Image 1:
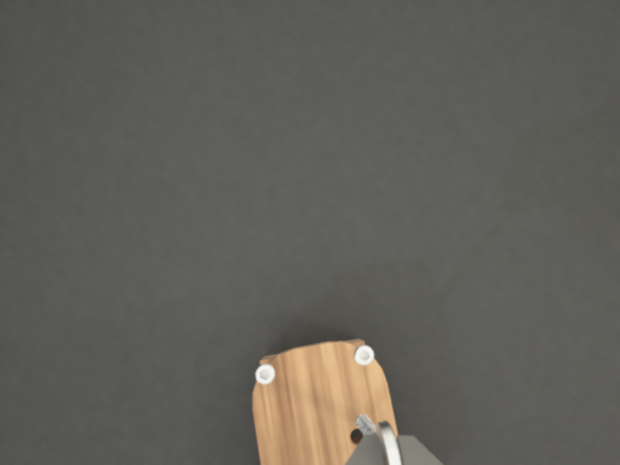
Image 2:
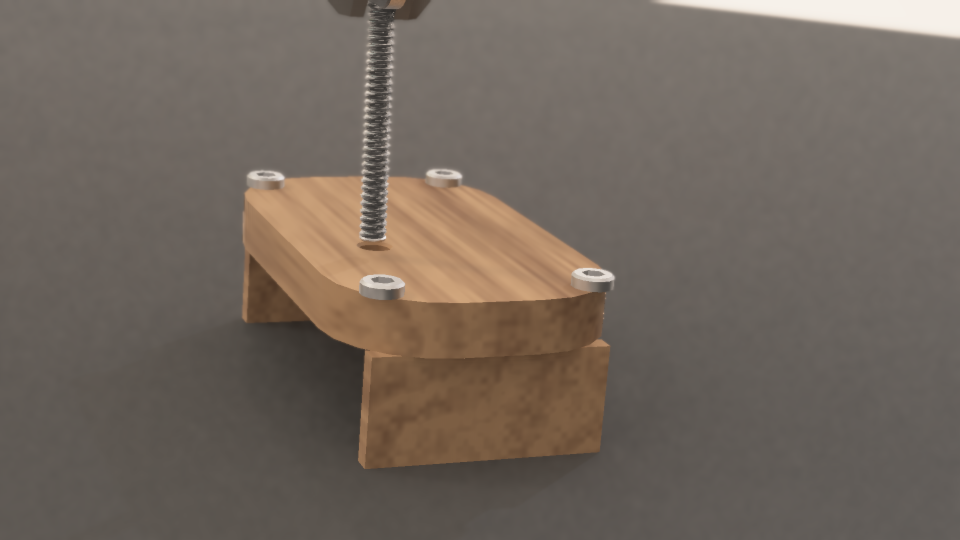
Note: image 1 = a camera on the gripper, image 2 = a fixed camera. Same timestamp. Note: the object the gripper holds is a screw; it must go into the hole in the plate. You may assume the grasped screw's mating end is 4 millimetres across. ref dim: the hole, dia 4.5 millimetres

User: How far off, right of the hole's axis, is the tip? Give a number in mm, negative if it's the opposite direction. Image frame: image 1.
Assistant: 1.1
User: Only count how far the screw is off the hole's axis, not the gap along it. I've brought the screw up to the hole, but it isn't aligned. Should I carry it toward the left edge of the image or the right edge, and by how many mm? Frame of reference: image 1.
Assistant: The left edge, 1.1 mm
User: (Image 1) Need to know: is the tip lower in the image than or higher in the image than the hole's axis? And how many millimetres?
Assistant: Higher, 5.0 mm
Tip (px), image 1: [362, 420]
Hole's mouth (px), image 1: [357, 436]
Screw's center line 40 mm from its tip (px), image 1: [391, 461]
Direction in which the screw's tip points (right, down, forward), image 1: [-0.04, 0.21, 0.98]
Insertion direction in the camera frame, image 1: [-0.01, 0.19, 0.98]
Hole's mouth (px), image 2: [374, 246]
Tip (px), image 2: [372, 239]
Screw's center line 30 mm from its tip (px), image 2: [381, 30]
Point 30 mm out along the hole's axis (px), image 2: [387, 41]
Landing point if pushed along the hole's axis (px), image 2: [371, 255]
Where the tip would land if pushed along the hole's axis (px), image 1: [361, 419]
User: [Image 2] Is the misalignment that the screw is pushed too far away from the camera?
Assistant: No
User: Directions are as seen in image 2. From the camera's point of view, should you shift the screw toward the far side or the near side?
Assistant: The far side
